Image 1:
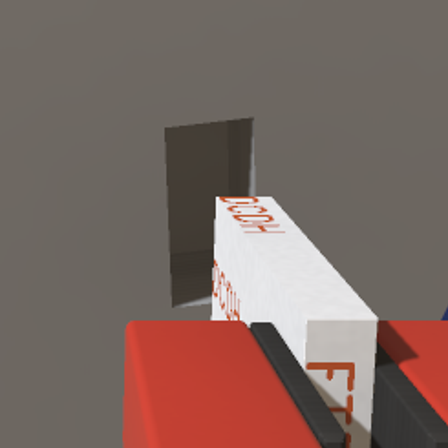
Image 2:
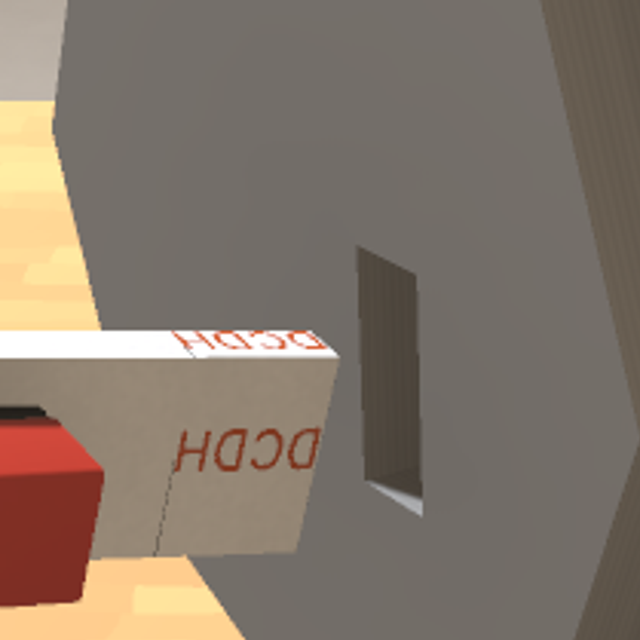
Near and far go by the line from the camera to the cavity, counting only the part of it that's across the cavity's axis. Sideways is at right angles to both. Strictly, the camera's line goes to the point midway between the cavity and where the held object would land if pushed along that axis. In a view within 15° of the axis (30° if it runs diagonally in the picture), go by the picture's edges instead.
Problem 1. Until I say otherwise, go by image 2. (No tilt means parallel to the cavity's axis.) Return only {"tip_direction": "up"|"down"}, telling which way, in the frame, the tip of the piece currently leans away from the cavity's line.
{"tip_direction": "down"}
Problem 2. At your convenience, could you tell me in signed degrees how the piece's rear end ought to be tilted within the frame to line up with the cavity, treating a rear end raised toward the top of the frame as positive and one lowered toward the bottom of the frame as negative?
-12.4°
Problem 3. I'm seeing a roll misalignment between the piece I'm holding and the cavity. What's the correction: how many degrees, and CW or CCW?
6.1° CCW
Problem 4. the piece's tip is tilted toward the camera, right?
no
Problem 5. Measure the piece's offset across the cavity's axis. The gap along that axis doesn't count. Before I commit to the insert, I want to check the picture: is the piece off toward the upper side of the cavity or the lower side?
It's off toward the lower side in the picture.
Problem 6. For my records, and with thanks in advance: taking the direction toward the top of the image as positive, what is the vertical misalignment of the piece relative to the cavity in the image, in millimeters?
-2.4 mm
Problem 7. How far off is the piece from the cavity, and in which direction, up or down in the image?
2.4 mm down
